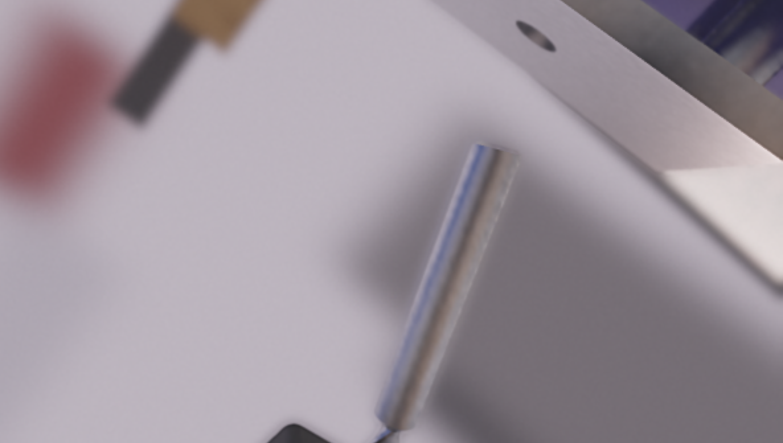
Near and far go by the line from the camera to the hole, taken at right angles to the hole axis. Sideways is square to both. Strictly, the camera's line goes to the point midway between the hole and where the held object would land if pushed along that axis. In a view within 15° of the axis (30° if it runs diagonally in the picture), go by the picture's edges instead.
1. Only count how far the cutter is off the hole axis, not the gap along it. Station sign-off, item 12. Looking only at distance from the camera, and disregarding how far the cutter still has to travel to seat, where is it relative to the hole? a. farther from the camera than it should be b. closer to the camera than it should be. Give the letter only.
b
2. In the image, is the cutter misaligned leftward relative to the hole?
No
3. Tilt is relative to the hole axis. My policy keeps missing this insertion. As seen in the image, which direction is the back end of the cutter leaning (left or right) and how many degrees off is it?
Right, 22 degrees
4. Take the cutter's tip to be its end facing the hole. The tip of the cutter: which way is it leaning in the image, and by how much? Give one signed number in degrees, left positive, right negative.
22°
